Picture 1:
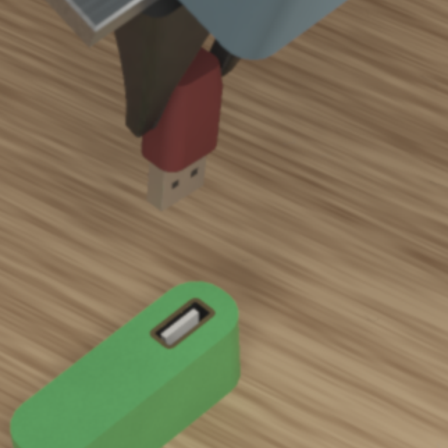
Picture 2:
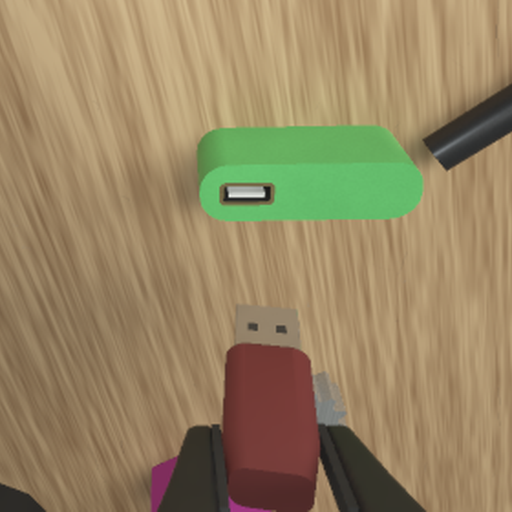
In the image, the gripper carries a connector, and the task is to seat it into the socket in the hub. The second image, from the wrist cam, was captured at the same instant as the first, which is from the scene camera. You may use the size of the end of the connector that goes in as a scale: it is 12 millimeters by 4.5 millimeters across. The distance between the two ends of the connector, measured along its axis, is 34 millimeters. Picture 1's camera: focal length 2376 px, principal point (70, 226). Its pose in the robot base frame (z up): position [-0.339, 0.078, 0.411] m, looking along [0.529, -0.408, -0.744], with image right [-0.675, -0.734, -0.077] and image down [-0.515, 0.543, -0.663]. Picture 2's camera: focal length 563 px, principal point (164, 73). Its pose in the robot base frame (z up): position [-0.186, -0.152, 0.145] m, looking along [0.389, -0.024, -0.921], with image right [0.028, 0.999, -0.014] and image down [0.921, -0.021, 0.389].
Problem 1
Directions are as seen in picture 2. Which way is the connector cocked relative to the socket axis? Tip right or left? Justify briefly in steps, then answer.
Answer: Tip at (265, 314)
30 mm back along its center line: (270, 466)
If it were straight, that would be at (296, 470)
The difference has a component of 24.6 px left
At about 6.69 px/mm, that's 24.6 / 6.69 = 3.7 mm
Its rear end leans asin(3.7 / 30) = 7° that way, so its tip points right
So: right

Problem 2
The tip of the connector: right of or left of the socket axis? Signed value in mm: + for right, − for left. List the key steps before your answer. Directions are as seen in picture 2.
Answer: Tip at (265, 314), socket at (246, 194)
Gap along the axis ≈ 39.6 mm
Pushed straight in, it lands at (243, 196)
Its miss has a component of 4.2 px left
Scale that way ≈ 3.81 px/mm
Offset = 4.2 / 3.81 = 1.1 mm
So: -1.1

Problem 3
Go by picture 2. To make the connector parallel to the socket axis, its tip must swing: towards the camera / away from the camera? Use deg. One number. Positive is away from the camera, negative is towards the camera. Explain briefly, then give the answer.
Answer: If it were straight, the connector would be seen about 47° from end-on
It's seen about 44° from end-on
Its rear end leans 47 - 44 = 3° towards the camera, so its tip points away from the camera
So: -3
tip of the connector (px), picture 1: (175, 193)
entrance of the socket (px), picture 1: (182, 323)
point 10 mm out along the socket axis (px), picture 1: (180, 293)
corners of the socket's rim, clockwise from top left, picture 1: (153, 333), (195, 301), (211, 313), (169, 345)
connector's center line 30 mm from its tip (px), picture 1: (185, 79)
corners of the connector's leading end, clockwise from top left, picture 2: (235, 302), (297, 308), (296, 325), (235, 320)
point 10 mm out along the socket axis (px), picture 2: (251, 217)
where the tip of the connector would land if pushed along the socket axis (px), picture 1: (183, 318)
